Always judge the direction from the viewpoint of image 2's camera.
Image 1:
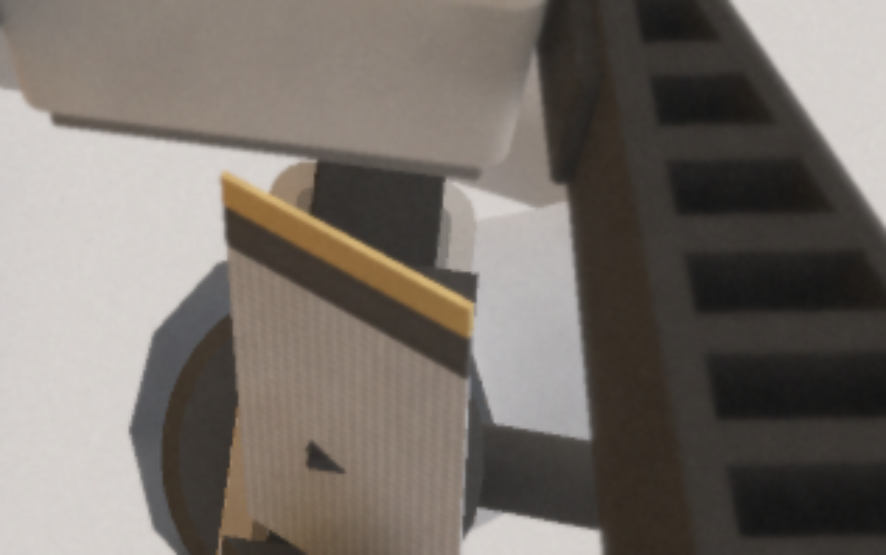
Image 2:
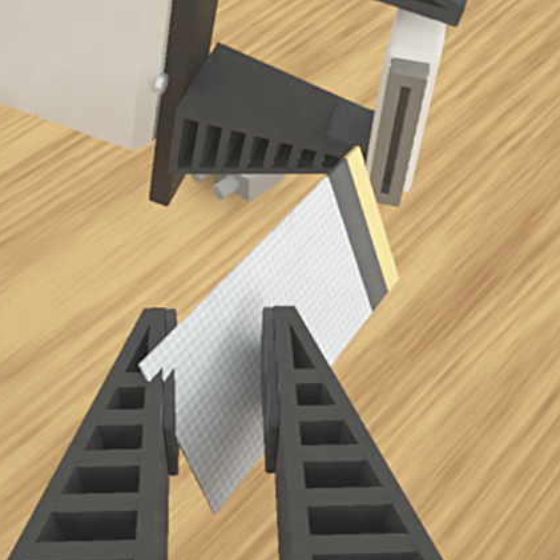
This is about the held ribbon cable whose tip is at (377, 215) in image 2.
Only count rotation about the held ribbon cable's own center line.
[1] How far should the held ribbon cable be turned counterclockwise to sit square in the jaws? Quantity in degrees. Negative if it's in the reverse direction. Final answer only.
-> -24

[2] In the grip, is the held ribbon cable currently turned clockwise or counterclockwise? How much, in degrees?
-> 24° counterclockwise
